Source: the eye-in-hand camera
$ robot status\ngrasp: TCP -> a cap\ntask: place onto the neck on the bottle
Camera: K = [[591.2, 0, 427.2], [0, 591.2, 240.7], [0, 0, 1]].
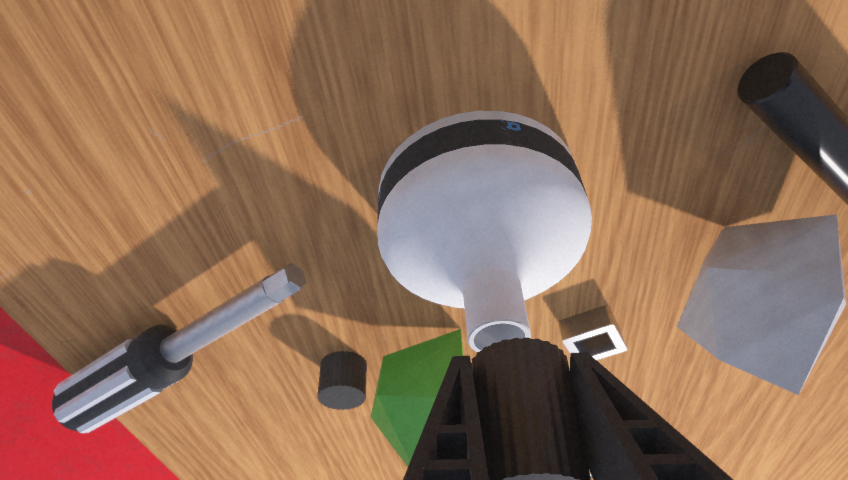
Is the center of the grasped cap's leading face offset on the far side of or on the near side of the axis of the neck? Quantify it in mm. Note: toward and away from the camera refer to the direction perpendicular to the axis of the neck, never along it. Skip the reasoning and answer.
Near side, 3.6 mm
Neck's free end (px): (499, 339)
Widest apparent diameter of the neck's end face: 63 px
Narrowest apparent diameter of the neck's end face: 36 px
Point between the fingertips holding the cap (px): (519, 387)
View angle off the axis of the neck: 56°
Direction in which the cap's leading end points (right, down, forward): [0.00, -0.70, 0.71]
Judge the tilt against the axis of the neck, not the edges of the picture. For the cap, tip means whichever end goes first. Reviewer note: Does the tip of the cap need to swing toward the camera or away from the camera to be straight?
The tip needs to swing 2° toward the camera.
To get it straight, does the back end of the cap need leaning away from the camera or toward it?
Away from the camera
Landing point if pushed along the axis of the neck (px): (511, 328)
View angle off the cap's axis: 57°
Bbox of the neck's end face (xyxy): [468, 320, 530, 356]
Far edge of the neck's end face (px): (502, 356)
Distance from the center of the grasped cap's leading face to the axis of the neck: 4.8 mm
